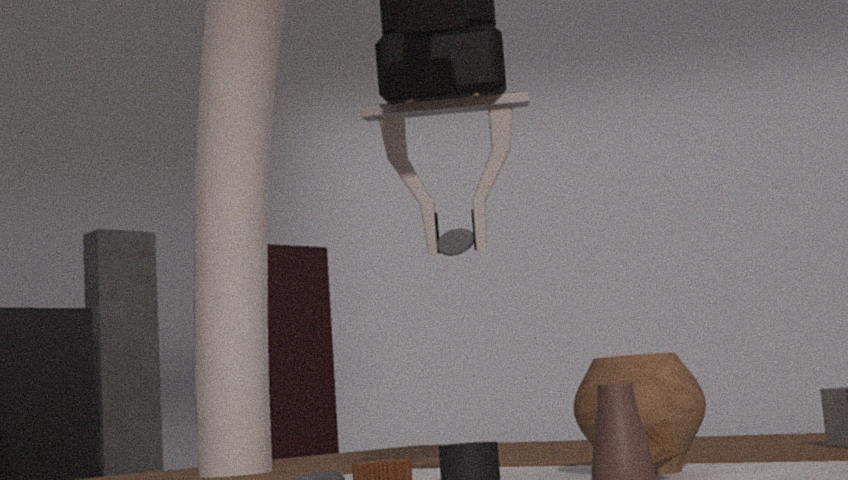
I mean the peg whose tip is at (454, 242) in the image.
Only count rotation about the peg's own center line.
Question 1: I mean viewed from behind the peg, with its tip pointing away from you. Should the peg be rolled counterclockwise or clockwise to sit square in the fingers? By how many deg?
counterclockwise, 14 degrees
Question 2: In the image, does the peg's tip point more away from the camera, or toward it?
toward
